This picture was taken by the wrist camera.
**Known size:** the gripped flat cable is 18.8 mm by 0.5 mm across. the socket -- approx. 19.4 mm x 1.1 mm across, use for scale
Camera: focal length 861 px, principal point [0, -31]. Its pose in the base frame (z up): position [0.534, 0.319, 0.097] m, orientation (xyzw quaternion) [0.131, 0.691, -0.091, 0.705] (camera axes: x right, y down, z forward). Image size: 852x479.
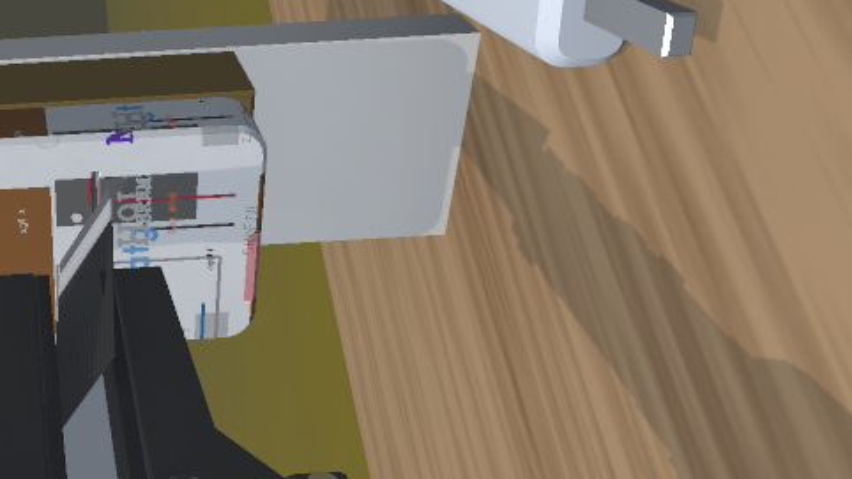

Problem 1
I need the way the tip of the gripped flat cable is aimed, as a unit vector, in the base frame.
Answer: [0.81, -0.58, -0.12]
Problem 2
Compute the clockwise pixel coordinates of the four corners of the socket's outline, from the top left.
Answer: [92, 172], [98, 172], [100, 256], [94, 256]
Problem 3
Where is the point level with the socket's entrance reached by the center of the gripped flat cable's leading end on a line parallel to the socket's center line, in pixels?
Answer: [84, 216]
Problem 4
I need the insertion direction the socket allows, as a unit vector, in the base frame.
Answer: [0.76, -0.66, 0.00]
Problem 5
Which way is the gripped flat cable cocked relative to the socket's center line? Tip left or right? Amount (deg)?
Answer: 6.1° right
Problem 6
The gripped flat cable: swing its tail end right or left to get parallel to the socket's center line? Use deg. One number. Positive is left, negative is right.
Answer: -6.1
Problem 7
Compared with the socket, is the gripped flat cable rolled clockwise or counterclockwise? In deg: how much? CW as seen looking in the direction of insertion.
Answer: 30.2° clockwise
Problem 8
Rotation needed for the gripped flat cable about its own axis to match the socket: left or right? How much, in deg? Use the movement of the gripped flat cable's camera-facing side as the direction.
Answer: 30.2° left
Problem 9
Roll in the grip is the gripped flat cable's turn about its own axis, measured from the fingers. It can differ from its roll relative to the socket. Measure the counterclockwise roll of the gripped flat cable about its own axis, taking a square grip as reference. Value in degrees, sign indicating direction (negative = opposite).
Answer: -30.5
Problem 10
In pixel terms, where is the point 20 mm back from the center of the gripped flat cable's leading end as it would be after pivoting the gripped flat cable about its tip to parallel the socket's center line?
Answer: [98, 306]
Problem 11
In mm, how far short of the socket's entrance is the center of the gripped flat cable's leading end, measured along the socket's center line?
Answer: 2.3 mm
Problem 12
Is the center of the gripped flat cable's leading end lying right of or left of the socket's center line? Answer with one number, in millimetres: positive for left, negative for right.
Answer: 2.2
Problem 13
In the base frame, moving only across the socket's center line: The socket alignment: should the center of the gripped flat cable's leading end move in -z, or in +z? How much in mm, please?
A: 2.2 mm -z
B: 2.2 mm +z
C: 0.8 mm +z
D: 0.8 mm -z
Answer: A
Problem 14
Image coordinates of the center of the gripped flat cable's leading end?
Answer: [85, 225]
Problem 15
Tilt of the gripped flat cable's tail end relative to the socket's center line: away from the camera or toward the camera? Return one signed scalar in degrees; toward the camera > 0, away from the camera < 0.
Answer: 6.2
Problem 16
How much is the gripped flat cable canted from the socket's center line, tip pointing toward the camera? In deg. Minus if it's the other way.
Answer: -6.2
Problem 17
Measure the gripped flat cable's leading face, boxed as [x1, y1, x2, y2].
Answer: [61, 187, 111, 261]
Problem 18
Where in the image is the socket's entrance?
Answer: [96, 215]
